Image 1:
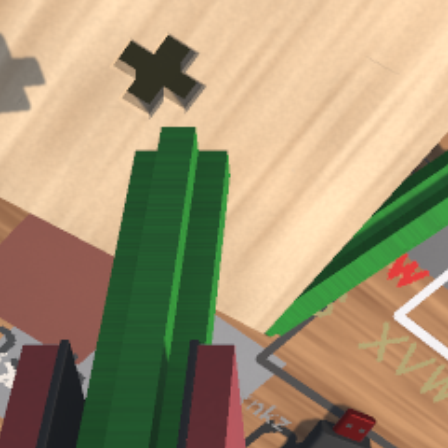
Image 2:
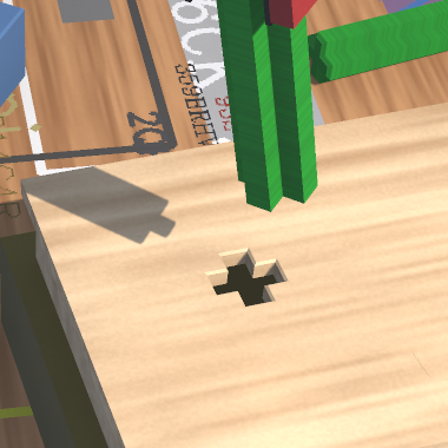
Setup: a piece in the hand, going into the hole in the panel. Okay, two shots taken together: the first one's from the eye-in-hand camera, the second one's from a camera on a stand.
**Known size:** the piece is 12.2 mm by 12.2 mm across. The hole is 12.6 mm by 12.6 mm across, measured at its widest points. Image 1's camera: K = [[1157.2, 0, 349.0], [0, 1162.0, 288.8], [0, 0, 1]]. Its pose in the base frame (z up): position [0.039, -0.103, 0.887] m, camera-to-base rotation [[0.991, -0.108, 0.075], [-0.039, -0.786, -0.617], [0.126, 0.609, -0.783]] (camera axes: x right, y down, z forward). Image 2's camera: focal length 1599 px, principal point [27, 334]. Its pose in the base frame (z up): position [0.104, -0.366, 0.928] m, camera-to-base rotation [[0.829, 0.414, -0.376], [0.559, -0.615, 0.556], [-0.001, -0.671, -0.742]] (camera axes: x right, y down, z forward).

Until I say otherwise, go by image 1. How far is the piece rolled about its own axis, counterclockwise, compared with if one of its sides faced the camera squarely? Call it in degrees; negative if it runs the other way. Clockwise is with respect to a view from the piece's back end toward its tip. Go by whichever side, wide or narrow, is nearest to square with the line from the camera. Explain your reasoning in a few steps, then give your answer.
Across its tip, its midline runs from [144, 158] to [223, 158]
Square to the camera, that would run from [144, 152] to [222, 165]
So it's rolled about 13° counterclockwise
=> +13
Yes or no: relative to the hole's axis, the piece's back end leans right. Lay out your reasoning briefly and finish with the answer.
Tip at [183, 158]
30 mm back along its center line: [158, 326]
If it were straight, that would be at [187, 297]
The difference has a component of 29.5 px left
At about 8.83 px/mm, that's 29.5 / 8.83 = 3.3 mm
Its back end leans asin(3.3 / 30) = 6° that way, so its tip points right
=> no
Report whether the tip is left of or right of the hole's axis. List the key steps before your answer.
Tip at [183, 158], hole at [158, 76]
Gap along the axis ≈ 23.3 mm
Pushed straight in, it lands at [181, 77]
Its miss has a component of 23.5 px right
Scale that way ≈ 6.78 px/mm
Offset = 23.5 / 6.78 = 3.5 mm
=> right
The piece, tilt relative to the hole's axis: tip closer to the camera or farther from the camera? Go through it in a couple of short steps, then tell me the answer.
If it were straight, the piece would be seen about 31° from end-on
It's seen about 40° from end-on
Its back end leans 40 - 31 = 9° farther from the camera, so its tip points closer to the camera
=> closer
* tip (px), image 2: [278, 186]
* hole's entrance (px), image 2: [246, 276]
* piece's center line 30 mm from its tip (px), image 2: [264, 45]
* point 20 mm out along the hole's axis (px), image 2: [258, 192]
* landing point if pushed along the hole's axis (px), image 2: [262, 286]
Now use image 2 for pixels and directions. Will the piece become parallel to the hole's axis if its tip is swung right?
no
